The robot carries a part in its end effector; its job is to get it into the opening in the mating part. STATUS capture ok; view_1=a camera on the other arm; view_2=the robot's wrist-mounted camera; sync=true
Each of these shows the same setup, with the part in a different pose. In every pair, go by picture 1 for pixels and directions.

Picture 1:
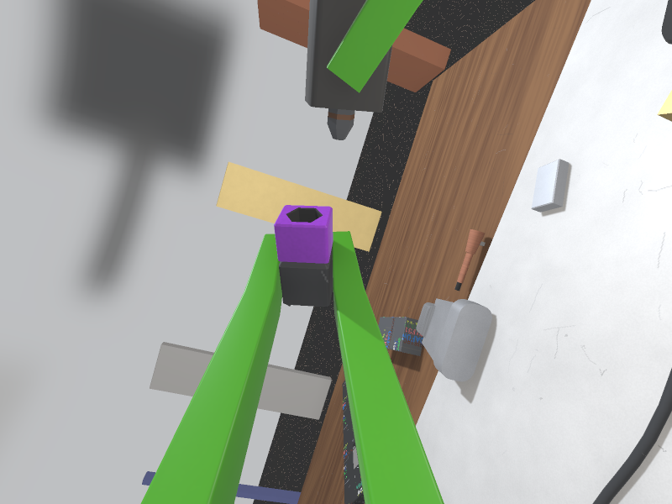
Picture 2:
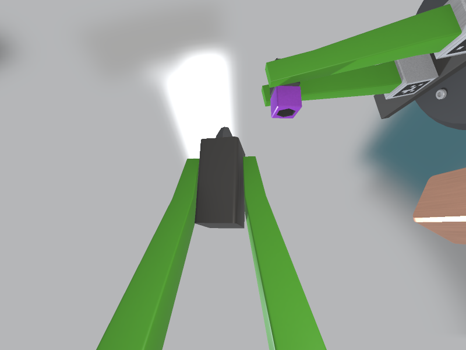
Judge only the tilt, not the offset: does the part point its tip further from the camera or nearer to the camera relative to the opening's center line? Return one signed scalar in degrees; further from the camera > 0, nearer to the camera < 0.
-2

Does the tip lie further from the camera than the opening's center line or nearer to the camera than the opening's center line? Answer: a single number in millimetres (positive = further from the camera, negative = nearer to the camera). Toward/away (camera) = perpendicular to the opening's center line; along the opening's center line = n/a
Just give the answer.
26.5
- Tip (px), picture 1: (338, 138)

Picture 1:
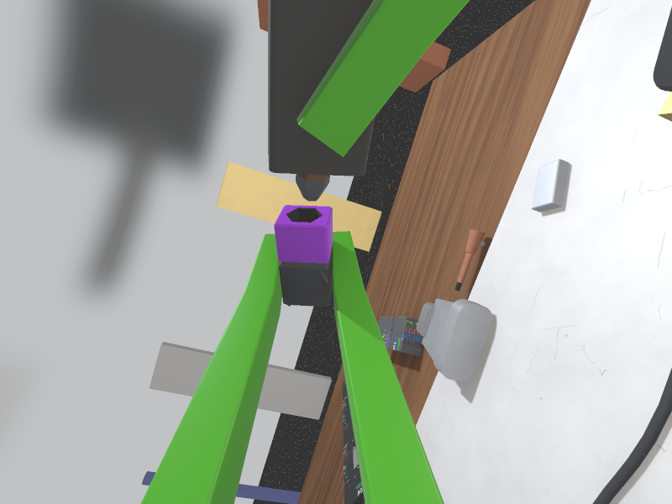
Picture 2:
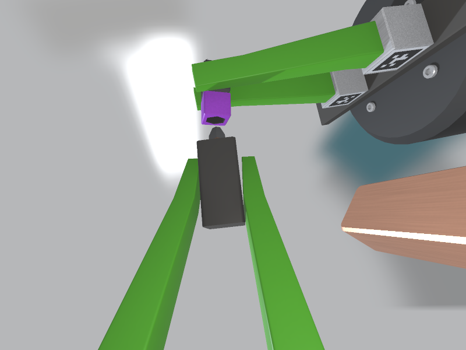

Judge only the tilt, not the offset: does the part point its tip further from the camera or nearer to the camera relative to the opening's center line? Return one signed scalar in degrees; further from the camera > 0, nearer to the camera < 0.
4

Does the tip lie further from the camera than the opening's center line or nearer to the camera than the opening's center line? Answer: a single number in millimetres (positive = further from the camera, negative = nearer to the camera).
-0.4
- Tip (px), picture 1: (311, 197)

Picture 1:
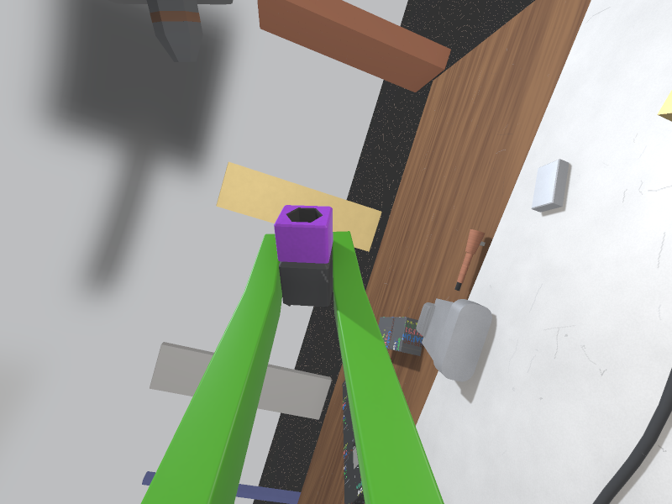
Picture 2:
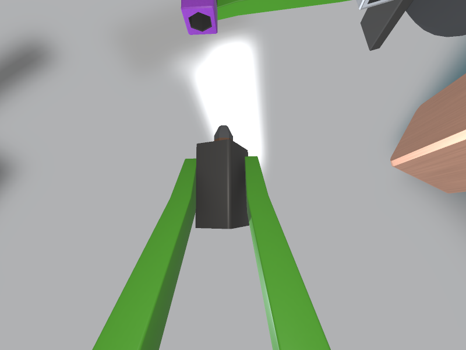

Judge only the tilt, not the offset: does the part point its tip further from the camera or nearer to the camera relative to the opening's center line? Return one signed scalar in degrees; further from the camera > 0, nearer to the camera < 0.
-1

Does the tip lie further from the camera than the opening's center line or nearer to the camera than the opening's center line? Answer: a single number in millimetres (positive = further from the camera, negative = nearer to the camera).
-0.1
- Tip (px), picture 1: (185, 61)

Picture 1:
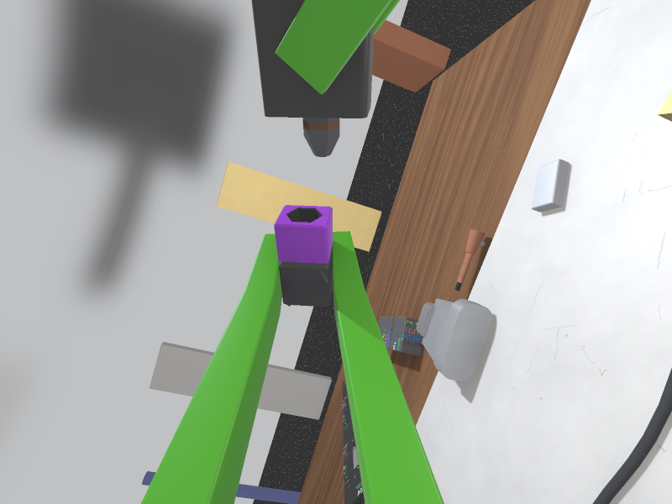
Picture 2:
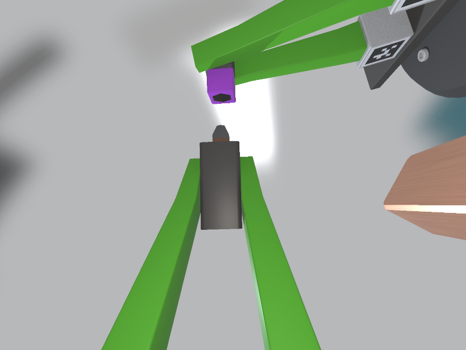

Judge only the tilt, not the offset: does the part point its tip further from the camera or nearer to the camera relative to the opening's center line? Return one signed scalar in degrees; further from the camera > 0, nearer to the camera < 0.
0

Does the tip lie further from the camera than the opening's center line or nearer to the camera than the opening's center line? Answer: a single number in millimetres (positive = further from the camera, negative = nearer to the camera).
-0.5
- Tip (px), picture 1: (322, 154)
